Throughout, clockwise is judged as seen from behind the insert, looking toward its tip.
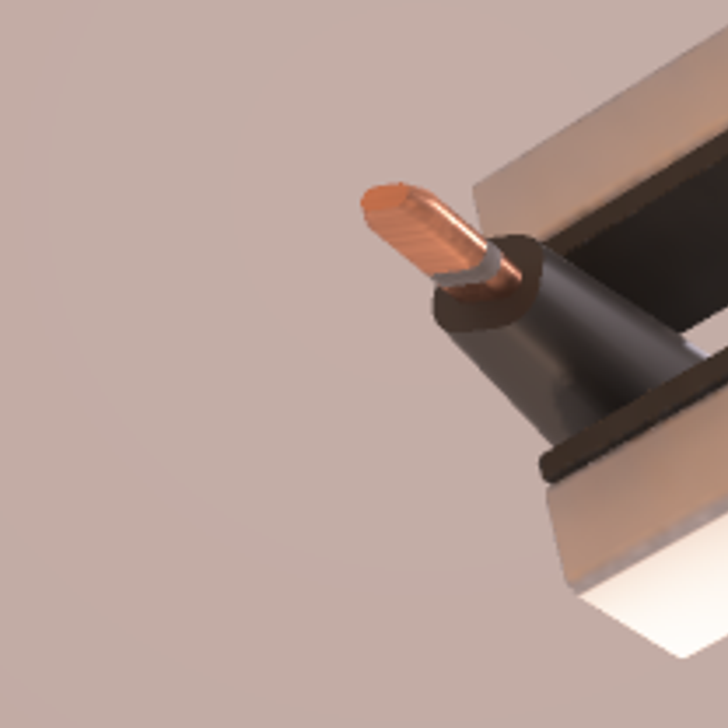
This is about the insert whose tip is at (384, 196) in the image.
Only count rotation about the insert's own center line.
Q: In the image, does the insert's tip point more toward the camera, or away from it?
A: toward
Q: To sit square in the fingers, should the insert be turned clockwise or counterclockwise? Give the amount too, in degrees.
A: 23° clockwise
